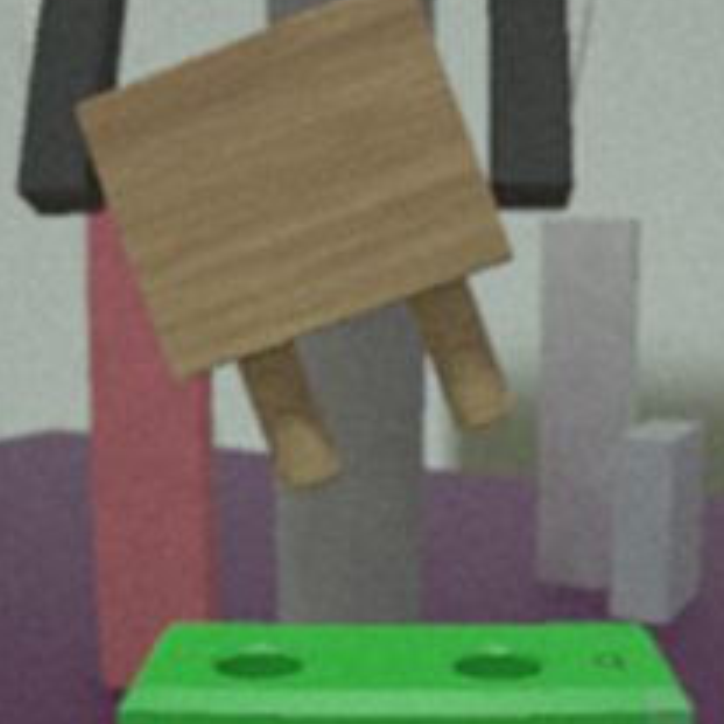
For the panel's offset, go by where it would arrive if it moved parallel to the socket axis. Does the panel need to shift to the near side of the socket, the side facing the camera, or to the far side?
near

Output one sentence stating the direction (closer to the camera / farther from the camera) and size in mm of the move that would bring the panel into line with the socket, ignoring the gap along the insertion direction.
Move it 32.7 mm closer to the camera.

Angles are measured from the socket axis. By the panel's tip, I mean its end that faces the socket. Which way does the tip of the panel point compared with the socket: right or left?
Right

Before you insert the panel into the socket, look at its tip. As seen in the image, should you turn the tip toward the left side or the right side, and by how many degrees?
The left side, 20 degrees

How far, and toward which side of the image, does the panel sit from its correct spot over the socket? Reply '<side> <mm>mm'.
right 2.0mm
